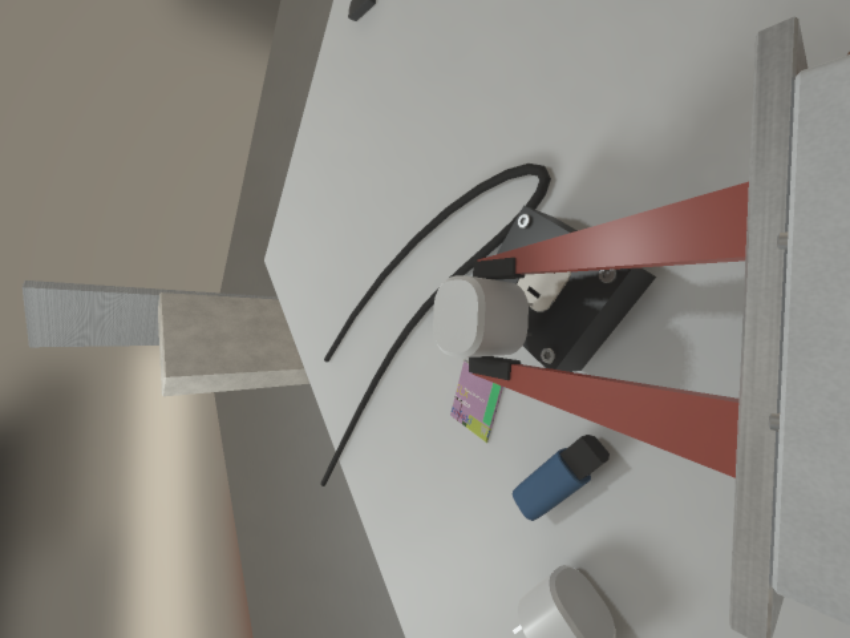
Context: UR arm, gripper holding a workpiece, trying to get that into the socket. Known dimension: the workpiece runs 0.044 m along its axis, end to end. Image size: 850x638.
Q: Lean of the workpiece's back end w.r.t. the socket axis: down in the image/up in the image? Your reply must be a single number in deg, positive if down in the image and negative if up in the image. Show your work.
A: Leading end at [526, 319]
30 mm back along its center line: [480, 317]
If it were straight, that would be at [480, 317]
The difference has a component of 0.0 px down in the image
At about 2.64 px/mm, that's 0.0 / 2.64 = 0.0 mm
Its back end leans asin(0.0 / 30) = 0° that way
So: 0
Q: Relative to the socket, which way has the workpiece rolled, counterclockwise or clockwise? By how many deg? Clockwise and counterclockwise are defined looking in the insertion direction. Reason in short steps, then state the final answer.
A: Across its leading end, its midline runs from [525, 336] to [527, 303]
Matched to the socket, that would run from [518, 332] to [535, 306]
So it's rolled about 35° counterclockwise
So: Counterclockwise, 35 deg
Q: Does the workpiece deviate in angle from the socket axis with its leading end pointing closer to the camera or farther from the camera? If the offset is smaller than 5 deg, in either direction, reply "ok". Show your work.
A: Leading end at [526, 319]
30 mm back along its center line: [480, 317]
If it were straight, that would be at [480, 317]
The difference has a component of 0.0 px farther from the camera
At about 2.01 px/mm, that's 0.0 / 2.01 = 0.0 mm
Its back end leans asin(0.0 / 30) = 0° that way
So: ok
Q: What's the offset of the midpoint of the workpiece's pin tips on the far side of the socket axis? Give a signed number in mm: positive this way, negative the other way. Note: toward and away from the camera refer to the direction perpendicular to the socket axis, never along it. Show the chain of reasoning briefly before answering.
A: Leading end at [526, 319], socket at [541, 280]
Gap along the axis ≈ 2.8 mm
Pushed straight in, it lands at [530, 319]
Its miss has a component of 6.2 px farther from the camera
Scale that way ≈ 2.03 px/mm
Offset = 6.2 / 2.03 = 3.1 mm
So: 3.1
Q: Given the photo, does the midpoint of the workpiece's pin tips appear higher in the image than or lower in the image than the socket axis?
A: Lower
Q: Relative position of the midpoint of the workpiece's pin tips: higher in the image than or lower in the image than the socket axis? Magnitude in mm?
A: Lower, 17.5 mm
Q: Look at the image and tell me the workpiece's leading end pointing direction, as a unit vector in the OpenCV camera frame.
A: [0.77, 0.04, 0.64]
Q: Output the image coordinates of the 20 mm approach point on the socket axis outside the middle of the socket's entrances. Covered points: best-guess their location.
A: [513, 275]
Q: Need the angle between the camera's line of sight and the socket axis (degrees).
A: 33 deg
